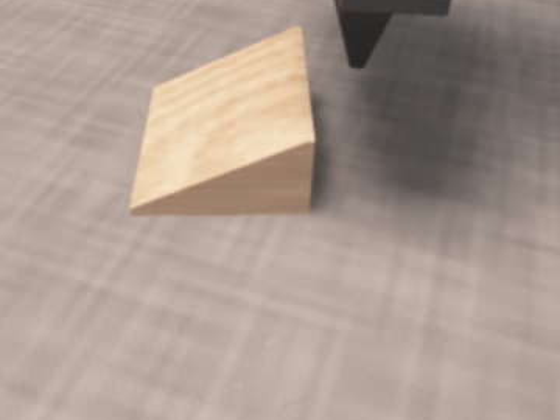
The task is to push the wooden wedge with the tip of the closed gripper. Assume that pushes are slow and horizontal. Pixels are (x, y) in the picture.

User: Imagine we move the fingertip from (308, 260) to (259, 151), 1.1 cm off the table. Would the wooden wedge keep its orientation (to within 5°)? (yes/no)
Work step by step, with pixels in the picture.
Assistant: In the picture, it goes mostly up.
The center of mass is at (244, 125).
The push's line passes through the center of mass.
Pushing up, through the center of mass, slides it with almost no turn.
Answer: yes
